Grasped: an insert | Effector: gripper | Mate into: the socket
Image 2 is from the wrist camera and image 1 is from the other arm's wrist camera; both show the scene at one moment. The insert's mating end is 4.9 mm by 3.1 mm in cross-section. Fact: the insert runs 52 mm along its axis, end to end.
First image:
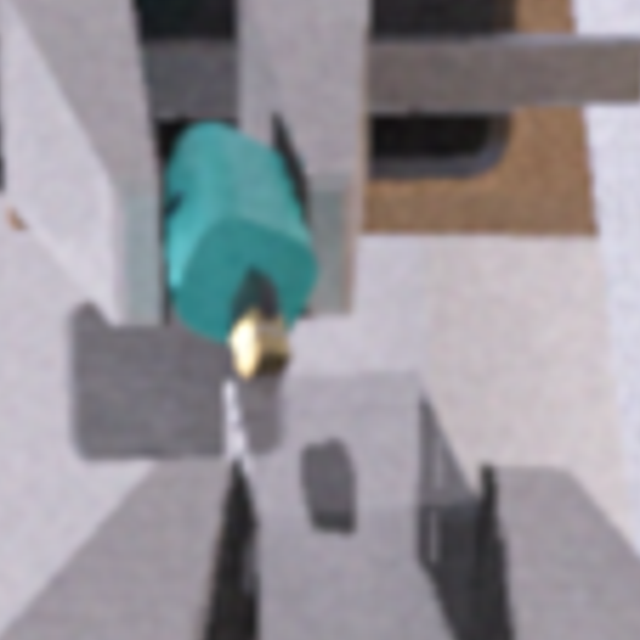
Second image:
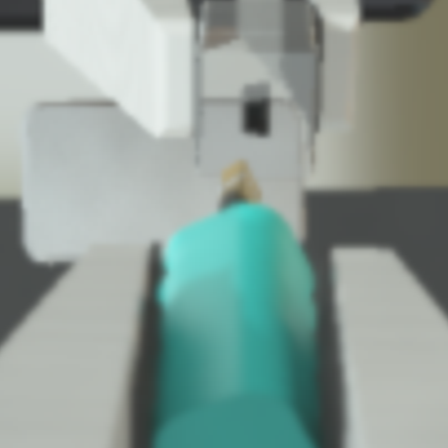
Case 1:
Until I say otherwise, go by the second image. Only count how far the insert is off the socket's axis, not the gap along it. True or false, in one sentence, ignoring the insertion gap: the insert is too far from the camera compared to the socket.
False, it is not too far from the camera.
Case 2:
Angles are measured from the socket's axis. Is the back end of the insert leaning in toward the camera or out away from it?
away
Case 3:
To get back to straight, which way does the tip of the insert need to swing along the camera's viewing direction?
Away from the camera
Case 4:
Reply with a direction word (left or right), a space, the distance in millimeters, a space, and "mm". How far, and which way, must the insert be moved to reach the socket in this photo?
right 2 mm
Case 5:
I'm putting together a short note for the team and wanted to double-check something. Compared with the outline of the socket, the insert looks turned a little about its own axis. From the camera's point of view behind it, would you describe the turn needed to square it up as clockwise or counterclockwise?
Clockwise
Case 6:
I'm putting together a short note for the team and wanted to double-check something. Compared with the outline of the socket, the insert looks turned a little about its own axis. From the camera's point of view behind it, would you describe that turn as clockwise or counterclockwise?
Counterclockwise
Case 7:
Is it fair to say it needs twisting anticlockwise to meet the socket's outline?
No
